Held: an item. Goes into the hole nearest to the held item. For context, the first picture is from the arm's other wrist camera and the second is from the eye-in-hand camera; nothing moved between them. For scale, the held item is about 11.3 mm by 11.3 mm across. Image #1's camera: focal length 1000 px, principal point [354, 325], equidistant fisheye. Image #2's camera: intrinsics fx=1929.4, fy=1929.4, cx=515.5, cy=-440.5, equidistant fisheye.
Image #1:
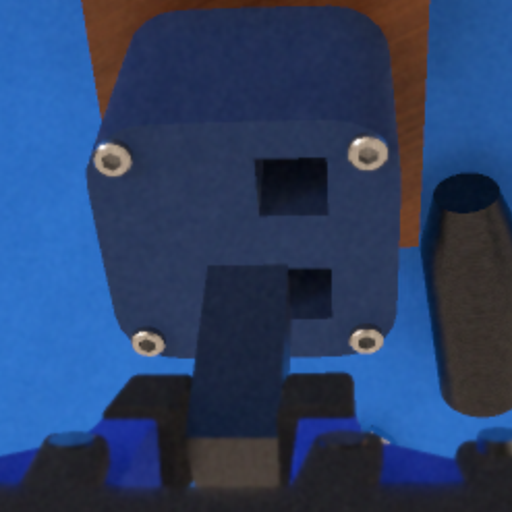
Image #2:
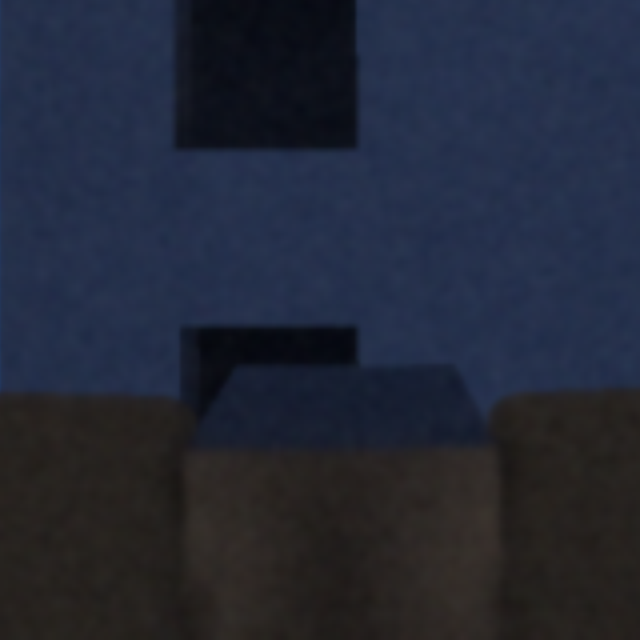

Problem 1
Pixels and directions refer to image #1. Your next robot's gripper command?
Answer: Move the item 0.0051 m to the right and 0.0007 m nearer to the camera. Then push it straight in.
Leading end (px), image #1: [250, 294]
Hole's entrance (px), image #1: [291, 187]
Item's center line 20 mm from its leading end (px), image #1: [241, 399]
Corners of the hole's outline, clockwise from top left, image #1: [254, 158], [326, 157], [328, 215], [258, 216]
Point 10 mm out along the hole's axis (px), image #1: [289, 225]
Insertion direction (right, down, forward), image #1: [-0.02, -0.70, 0.72]
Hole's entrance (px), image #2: [270, 413]
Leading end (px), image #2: [348, 470]
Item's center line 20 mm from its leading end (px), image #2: [346, 541]
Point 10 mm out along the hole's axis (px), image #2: [263, 433]
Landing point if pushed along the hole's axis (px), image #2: [349, 411]
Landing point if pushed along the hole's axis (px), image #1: [260, 188]
